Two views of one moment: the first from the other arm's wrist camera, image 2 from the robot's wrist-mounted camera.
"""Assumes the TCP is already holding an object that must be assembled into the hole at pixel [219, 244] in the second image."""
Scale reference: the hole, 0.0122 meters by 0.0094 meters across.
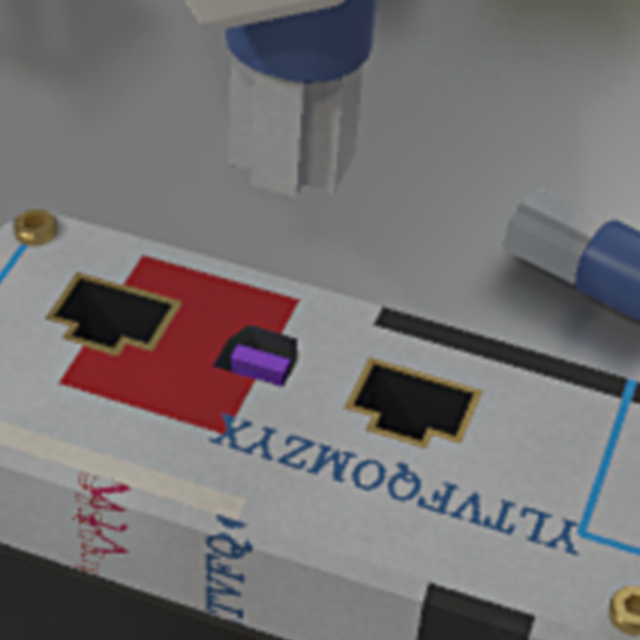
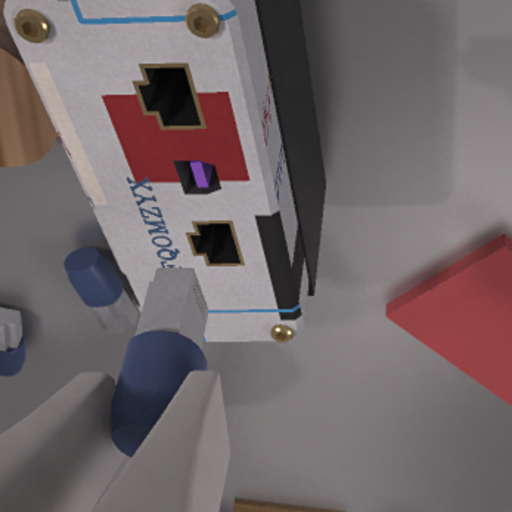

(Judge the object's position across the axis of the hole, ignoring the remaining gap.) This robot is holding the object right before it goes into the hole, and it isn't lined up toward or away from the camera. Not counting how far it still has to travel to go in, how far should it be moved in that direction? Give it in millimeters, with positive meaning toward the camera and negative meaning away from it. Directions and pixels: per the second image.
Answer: -15.8 mm
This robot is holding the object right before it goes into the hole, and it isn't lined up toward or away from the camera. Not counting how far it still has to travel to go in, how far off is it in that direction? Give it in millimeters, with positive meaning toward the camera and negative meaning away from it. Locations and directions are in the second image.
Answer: +15.8 mm
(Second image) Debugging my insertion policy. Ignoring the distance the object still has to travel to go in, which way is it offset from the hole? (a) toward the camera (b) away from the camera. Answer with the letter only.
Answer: a
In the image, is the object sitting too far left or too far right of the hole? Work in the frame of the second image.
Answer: Left
